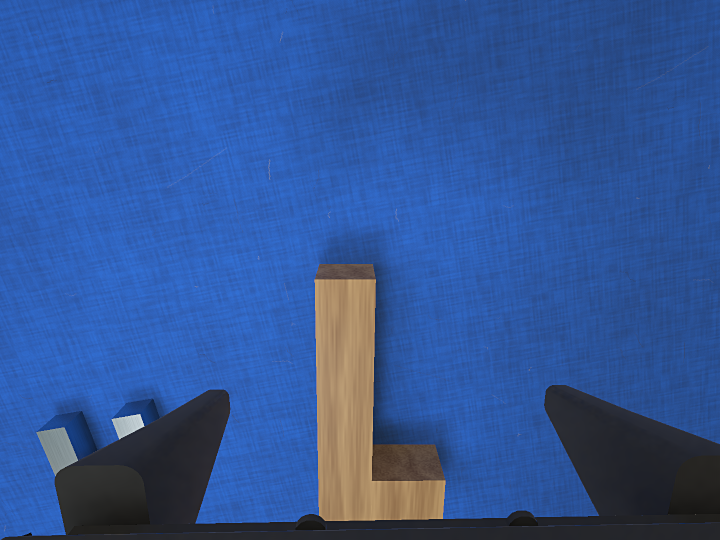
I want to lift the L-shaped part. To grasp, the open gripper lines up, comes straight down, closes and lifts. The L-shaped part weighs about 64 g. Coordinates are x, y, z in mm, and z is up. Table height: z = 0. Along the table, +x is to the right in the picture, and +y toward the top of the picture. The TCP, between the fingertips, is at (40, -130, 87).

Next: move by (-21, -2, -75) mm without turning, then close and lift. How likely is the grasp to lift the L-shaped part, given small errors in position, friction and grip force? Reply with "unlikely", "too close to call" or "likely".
likely

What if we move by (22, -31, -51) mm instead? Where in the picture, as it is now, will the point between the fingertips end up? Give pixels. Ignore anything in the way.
(428, 397)

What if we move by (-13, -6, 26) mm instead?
(342, 483)

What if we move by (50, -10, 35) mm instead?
(632, 526)

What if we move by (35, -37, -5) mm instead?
(493, 492)
